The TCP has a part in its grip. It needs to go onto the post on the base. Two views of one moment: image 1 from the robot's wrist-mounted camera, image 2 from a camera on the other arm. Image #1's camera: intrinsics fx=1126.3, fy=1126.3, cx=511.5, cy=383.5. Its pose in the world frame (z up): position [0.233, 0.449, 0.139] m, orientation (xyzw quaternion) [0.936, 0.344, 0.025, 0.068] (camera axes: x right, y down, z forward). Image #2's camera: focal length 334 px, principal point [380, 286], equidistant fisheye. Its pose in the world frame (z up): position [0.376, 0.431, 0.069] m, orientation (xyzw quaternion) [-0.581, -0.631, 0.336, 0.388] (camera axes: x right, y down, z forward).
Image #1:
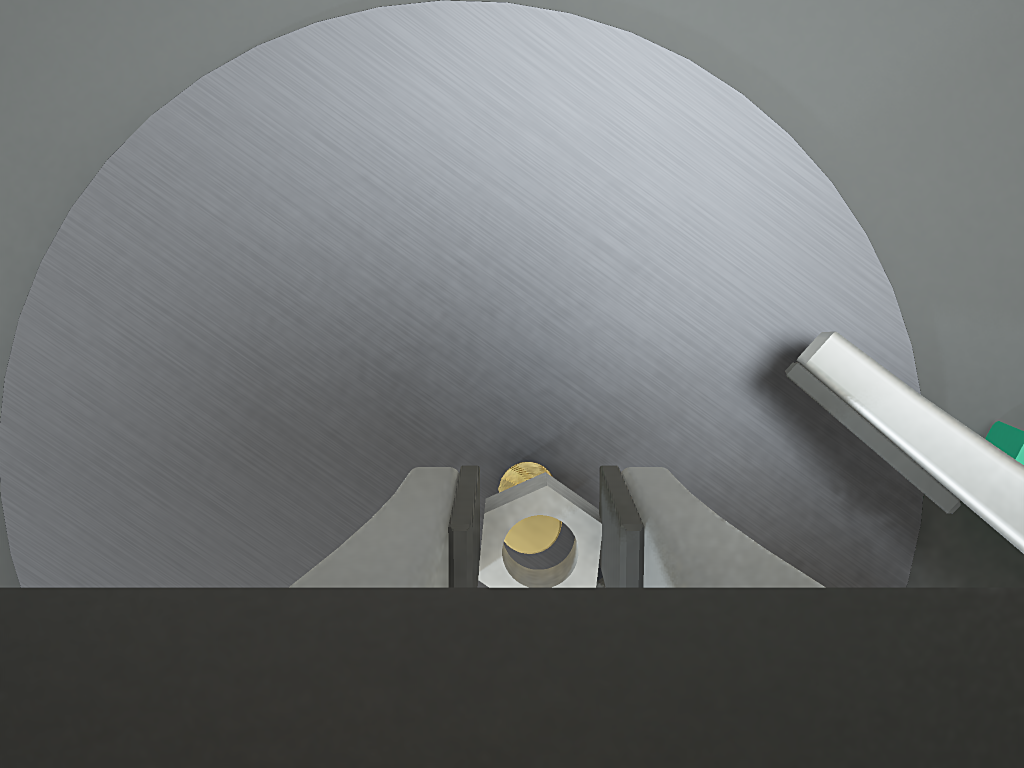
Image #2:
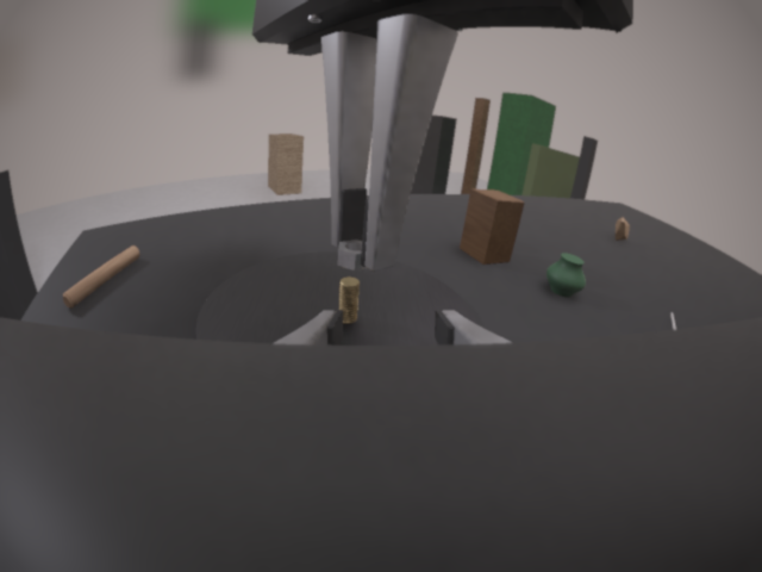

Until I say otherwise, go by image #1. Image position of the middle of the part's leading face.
[538, 534]
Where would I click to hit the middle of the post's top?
[529, 523]
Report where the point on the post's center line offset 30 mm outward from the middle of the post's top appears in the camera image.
[534, 608]
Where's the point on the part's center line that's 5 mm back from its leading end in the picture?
[539, 547]
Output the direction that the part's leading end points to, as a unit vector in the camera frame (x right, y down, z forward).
[0.00, -0.14, 0.99]
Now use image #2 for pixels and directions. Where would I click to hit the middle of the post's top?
[349, 281]
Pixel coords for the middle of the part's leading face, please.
[354, 262]
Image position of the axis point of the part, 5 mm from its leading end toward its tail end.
[355, 250]
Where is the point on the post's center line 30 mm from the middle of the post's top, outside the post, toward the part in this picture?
[354, 208]
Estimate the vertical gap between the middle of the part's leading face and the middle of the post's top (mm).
8.3 mm
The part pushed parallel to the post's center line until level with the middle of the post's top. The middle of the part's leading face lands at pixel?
[353, 281]
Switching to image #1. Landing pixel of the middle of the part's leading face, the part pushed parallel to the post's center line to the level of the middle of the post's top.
[537, 515]
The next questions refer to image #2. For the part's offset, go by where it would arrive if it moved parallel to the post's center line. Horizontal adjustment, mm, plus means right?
-1.3 mm
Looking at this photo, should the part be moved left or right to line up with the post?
It should be moved left.
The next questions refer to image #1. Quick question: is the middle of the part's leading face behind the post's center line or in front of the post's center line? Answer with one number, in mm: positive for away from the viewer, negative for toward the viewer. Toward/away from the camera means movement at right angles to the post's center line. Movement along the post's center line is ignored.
-0.9
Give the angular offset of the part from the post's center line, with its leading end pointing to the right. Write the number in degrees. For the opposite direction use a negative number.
0
